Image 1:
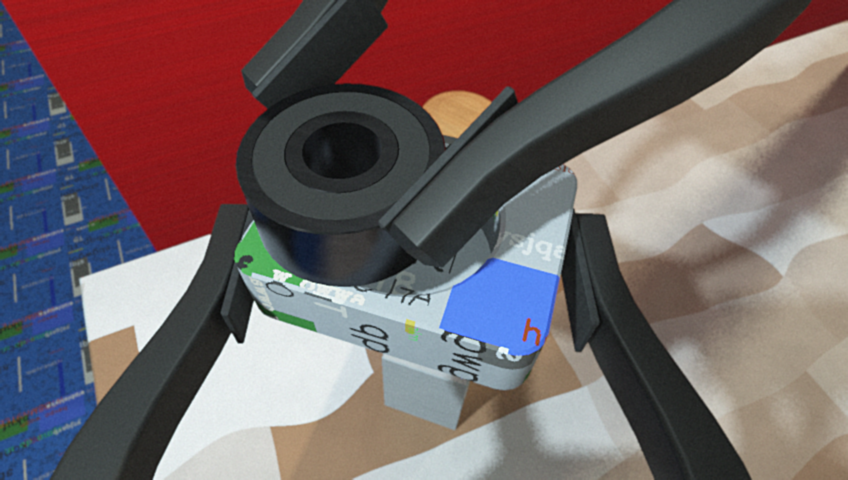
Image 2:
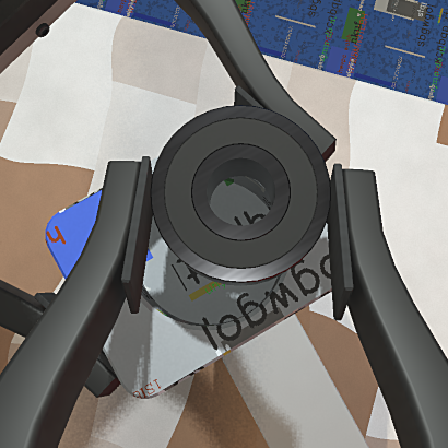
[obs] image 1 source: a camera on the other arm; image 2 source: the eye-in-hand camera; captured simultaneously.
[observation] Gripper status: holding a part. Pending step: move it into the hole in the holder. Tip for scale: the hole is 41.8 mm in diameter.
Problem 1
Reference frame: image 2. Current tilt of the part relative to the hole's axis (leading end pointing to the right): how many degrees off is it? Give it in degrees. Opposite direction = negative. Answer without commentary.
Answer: 0
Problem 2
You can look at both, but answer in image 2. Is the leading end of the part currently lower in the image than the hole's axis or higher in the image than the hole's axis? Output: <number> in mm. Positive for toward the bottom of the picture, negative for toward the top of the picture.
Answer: -10
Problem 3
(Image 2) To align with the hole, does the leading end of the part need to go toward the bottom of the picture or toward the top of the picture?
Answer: down
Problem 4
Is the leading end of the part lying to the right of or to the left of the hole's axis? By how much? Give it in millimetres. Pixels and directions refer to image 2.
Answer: 9 mm right
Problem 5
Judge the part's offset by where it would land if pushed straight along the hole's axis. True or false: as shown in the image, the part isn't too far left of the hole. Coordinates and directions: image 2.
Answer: True
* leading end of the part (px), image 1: (350, 207)
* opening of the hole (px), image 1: (408, 211)
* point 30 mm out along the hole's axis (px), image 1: (407, 107)
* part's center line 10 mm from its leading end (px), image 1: (346, 177)
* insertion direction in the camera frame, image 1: [-0.01, 0.58, 0.82]
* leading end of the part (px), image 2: (240, 205)
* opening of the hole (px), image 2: (205, 242)
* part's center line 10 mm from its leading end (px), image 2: (240, 198)
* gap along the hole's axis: 1 mm
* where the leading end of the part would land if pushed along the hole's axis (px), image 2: (240, 206)
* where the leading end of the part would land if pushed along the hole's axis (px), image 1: (350, 210)
